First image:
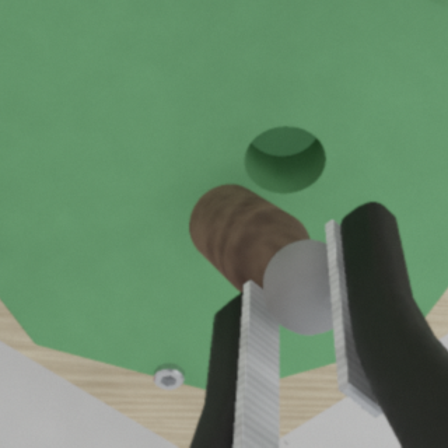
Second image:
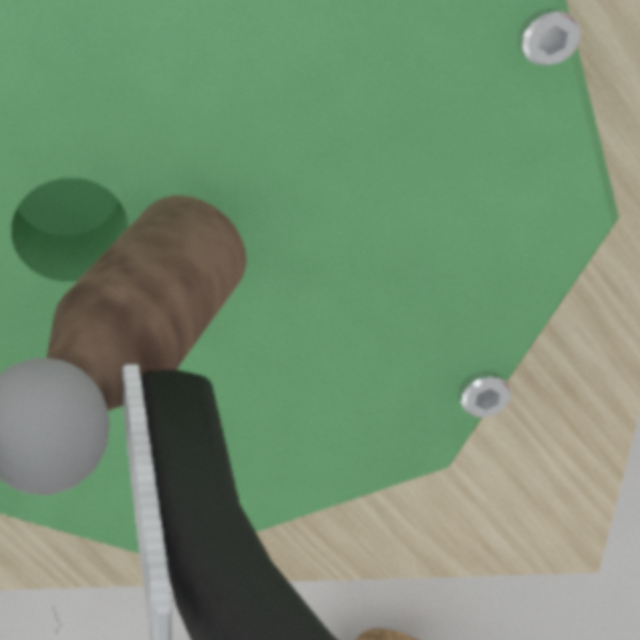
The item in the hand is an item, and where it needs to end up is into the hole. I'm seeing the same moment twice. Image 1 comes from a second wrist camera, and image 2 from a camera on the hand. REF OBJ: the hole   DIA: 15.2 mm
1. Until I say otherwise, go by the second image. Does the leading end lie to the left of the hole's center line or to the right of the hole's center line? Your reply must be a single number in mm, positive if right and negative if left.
15
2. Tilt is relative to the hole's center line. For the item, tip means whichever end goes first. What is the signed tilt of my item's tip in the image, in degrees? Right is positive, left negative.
31°
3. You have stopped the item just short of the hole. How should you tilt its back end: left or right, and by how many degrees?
Right, 31°
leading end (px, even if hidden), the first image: (226, 222)
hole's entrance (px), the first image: (285, 160)
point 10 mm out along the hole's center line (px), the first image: (287, 193)
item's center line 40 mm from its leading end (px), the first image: (317, 293)
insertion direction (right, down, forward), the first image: [-0.06, -0.52, 0.85]
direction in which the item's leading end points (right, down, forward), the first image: [-0.40, -0.11, 0.91]
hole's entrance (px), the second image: (69, 230)
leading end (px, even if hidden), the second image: (191, 246)
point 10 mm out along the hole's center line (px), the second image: (72, 270)
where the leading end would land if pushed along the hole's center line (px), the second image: (186, 227)
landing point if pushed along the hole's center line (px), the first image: (227, 205)
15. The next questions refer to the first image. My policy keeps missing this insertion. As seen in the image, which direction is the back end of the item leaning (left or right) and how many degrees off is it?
Right, 20 degrees
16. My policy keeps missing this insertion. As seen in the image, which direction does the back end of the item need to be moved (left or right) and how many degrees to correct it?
Left, 20 degrees
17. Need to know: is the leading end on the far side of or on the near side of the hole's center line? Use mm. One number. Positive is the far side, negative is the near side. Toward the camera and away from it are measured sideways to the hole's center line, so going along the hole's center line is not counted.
10
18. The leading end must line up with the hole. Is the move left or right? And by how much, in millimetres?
right, 11 mm
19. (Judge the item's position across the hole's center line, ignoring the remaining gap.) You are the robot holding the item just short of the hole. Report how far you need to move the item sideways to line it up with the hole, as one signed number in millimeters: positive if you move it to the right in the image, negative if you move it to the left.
+11 mm
